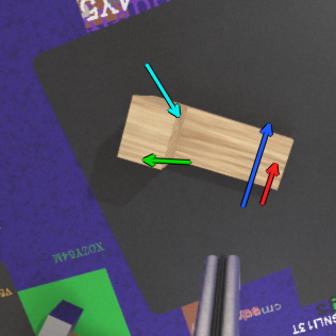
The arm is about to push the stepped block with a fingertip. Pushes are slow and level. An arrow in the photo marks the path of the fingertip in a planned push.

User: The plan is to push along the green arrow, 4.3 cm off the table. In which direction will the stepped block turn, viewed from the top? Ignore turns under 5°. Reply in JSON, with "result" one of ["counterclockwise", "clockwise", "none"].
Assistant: {"result": "clockwise"}
